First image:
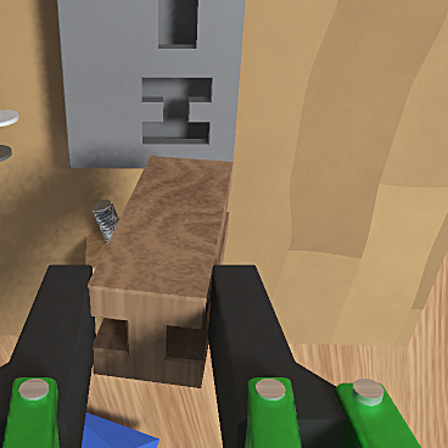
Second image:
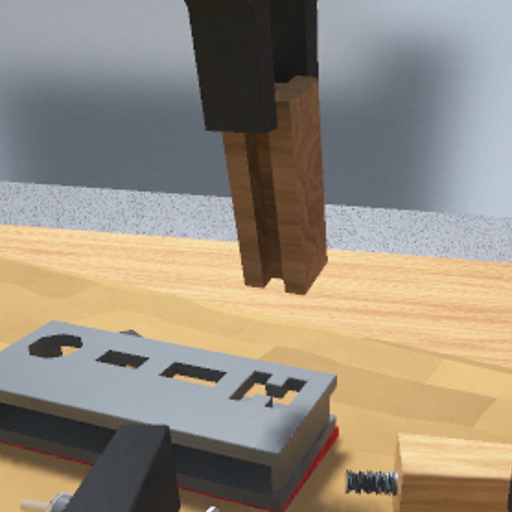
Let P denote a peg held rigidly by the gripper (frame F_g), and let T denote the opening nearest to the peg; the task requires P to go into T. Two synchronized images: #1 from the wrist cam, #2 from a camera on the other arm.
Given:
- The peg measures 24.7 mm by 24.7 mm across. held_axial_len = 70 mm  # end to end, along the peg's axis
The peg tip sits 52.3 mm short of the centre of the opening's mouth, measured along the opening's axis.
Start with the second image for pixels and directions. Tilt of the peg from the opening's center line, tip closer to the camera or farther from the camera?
farther
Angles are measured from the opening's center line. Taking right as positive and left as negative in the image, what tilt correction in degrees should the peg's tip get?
-4°
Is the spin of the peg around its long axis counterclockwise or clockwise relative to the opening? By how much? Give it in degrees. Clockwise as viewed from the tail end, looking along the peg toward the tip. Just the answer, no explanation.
0°
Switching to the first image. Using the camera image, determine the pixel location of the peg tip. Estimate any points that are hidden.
(190, 195)
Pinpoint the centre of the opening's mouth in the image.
(176, 112)
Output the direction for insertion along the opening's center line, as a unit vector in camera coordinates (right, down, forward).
[0.00, -0.52, 0.85]
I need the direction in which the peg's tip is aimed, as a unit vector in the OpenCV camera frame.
[0.19, -0.52, 0.83]
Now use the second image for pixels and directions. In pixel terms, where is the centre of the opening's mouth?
(268, 389)
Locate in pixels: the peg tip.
(287, 274)
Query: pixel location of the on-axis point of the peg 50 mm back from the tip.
(274, 147)
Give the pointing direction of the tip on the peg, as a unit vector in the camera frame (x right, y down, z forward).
[0.03, 0.73, 0.68]
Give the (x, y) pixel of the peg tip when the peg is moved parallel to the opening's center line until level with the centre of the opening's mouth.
(289, 389)
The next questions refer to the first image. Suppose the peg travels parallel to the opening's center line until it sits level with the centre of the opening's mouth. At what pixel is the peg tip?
(183, 134)
